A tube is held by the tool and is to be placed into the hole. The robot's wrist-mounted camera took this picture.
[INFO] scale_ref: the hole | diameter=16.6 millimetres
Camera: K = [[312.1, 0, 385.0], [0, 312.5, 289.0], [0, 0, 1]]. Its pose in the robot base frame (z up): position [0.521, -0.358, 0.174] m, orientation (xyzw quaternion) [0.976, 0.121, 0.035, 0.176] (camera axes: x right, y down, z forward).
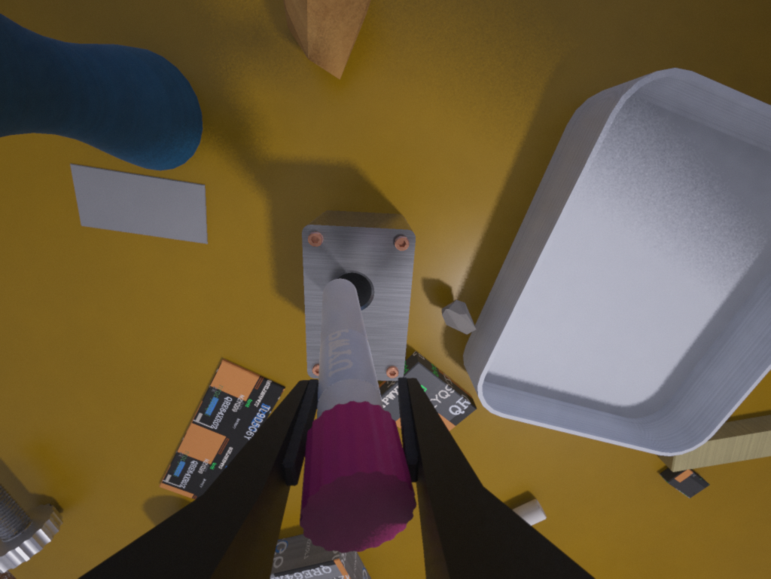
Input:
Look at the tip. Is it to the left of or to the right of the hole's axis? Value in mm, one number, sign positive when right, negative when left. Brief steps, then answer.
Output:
Tip at (339, 293), hole at (352, 291)
Gap along the axis ≈ 7.7 mm
Pushed straight in, it lands at (341, 287)
Its miss has a component of 11.2 px left
Scale that way ≈ 2.36 px/mm
Offset = 11.2 / 2.36 = 4.7 mm
=> -4.7
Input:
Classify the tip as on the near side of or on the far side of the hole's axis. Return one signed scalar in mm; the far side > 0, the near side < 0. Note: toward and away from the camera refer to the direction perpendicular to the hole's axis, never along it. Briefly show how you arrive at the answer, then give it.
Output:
Tip at (339, 293), hole at (352, 291)
Gap along the axis ≈ 7.7 mm
Pushed straight in, it lands at (341, 287)
Its miss has a component of 2.1 px to the near side
Scale that way ≈ 2.19 px/mm
Offset = 2.1 / 2.19 = 1.0 mm
=> -1.0
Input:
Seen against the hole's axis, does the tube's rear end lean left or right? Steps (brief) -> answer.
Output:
Tip at (339, 293)
50 mm back along its center line: (346, 365)
If it were straight, that would be at (317, 366)
The difference has a component of 27.5 px right
At about 3.97 px/mm, that's 27.5 / 3.97 = 6.9 mm
Its rear end leans asin(6.9 / 50) = 8° that way, so its tip points left
=> right
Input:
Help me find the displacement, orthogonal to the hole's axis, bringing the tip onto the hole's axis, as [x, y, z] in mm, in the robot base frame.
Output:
[4.7, -1.1, 0.0]
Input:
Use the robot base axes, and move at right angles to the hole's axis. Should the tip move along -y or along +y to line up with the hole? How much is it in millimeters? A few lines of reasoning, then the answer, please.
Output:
Move right ≈ 4.7 mm, along [1.00, -0.02, 0.00]
Move to the far side ≈ 1.0 mm, along [-0.02, -1.00, 0.00]
y: 4.7 × -0.02 + 1.0 × -1.0 = -1.1 mm
=> -y, 1.1 mm
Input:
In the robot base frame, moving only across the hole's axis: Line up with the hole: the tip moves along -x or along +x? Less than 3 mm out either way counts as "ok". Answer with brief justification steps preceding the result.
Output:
Move right ≈ 4.7 mm, along [1.00, -0.02, 0.00]
Move to the far side ≈ 1.0 mm, along [-0.02, -1.00, 0.00]
x: 4.7 × 1.0 + 1.0 × -0.02 = 4.7 mm
=> +x
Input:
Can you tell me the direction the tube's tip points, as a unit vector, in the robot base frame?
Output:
[-0.14, -0.03, -0.99]
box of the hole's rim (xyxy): [333, 273, 371, 309]
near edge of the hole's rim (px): (356, 274)
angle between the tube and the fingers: 8 degrees
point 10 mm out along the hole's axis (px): (350, 301)
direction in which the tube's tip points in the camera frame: [-0.17, -0.35, 0.92]
